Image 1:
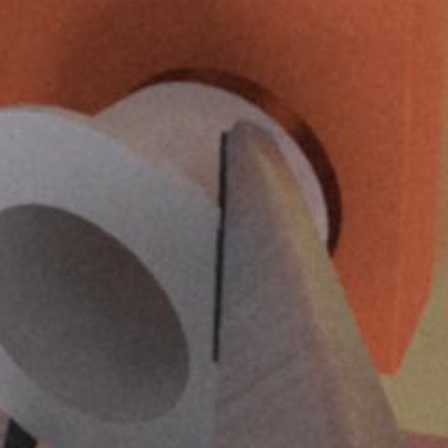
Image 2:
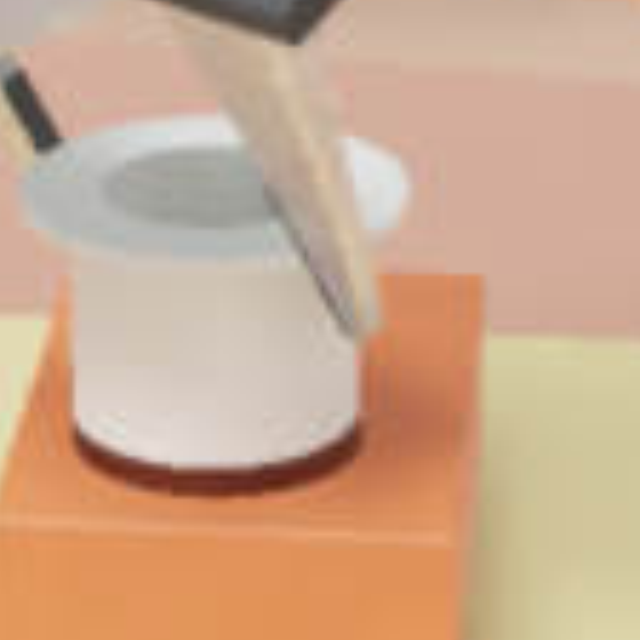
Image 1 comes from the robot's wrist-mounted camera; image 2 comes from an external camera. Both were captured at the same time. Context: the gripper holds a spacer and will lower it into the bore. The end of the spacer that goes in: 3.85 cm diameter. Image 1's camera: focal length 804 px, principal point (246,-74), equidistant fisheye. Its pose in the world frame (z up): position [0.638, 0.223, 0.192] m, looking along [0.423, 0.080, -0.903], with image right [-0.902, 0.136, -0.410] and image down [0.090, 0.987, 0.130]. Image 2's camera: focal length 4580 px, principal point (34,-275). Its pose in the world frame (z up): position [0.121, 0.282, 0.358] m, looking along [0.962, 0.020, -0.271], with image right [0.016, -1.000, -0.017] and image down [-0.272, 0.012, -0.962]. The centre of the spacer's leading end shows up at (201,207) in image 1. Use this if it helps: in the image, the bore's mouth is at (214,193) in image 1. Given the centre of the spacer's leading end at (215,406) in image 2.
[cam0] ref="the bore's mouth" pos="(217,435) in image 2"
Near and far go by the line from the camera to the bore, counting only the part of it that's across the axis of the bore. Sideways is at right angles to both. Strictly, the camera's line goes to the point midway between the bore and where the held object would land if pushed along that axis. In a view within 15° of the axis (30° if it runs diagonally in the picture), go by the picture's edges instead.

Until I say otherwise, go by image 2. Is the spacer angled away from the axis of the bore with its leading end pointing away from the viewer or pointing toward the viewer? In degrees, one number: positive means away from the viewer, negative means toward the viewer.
-0.1
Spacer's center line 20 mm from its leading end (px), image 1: (127,272)
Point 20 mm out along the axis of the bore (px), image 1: (145,256)
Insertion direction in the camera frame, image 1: [0.41, -0.13, 0.90]
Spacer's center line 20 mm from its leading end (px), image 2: (213,269)
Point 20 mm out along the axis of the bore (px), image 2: (216,298)
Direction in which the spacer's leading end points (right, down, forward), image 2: [0.02, 0.96, 0.27]
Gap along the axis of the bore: 4.1 mm
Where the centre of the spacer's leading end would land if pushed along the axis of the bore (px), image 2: (215,434)
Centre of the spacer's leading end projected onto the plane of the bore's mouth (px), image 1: (213,195)

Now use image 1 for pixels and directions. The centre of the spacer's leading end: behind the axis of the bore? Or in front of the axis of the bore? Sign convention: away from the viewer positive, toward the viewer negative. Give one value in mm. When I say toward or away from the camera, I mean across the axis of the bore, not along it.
+0.2

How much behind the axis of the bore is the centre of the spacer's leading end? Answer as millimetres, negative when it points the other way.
+0.2
